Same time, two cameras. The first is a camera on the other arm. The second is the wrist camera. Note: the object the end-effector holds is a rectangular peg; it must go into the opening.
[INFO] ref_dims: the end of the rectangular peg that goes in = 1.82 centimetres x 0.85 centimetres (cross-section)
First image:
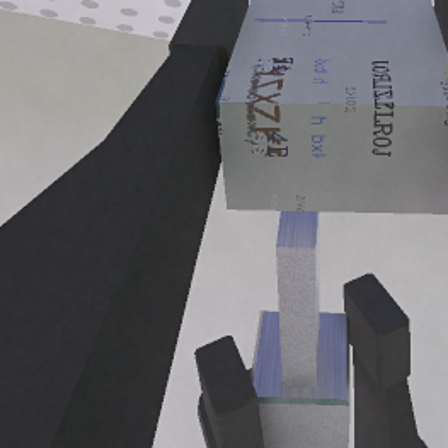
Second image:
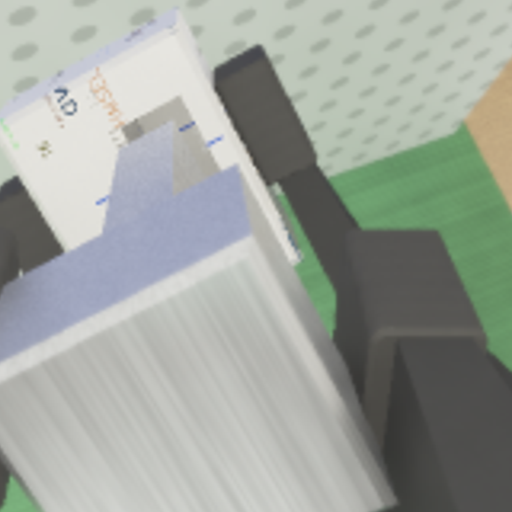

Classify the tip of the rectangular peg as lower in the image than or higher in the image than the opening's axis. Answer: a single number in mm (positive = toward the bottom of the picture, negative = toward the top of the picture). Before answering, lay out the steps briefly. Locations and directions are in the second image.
Tip at (178, 191), opening at (180, 166)
Gap along the axis ≈ 28.6 mm
Pushed straight in, it lands at (178, 141)
Its miss has a component of 25.0 px toward the top of the picture
Scale that way ≈ 6.02 px/mm
Offset = 25.0 / 6.02 = 4.2 mm
Final answer: -4.2
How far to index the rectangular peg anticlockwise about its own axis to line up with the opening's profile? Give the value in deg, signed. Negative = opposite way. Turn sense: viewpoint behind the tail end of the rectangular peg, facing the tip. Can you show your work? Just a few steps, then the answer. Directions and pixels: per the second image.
Across its tip, its midline runs from (151, 206) to (205, 177)
Matched to the opening, that would run from (151, 206) to (205, 177)
So it's rolled about 0°
Final answer: 0
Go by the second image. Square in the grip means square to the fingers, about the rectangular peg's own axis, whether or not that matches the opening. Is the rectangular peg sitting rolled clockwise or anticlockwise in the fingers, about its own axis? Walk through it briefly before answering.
Across its tip, its midline runs from (151, 206) to (205, 177)
Square in the fingers, that would run from (147, 191) to (209, 191)
So it's rolled about 29° anticlockwise
Final answer: Anticlockwise
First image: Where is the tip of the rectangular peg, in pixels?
(299, 215)
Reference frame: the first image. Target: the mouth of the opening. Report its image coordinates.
(303, 122)
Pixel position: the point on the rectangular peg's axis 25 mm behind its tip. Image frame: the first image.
(300, 290)
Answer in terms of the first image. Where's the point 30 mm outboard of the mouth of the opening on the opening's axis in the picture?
(305, 233)
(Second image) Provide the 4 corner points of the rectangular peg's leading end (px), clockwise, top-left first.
(118, 149), (173, 119), (236, 233), (182, 260)
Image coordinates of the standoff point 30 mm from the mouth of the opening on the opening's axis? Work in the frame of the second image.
(180, 223)
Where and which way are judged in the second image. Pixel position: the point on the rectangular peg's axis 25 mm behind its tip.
(178, 252)
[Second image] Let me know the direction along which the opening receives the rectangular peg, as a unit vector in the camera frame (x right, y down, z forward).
[0.00, -0.38, 0.92]
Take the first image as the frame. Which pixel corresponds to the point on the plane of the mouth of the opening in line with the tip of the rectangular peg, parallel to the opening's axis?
(296, 110)
